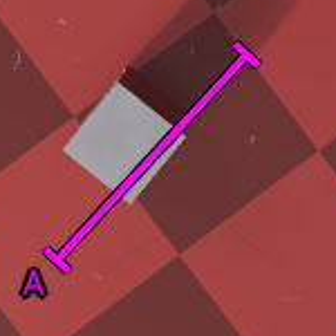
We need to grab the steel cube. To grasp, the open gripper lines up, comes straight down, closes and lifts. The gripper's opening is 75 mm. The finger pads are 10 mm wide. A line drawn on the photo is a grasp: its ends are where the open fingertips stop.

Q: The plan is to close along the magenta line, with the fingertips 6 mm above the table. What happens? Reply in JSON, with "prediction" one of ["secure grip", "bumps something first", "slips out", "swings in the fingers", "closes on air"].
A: {"prediction": "secure grip"}
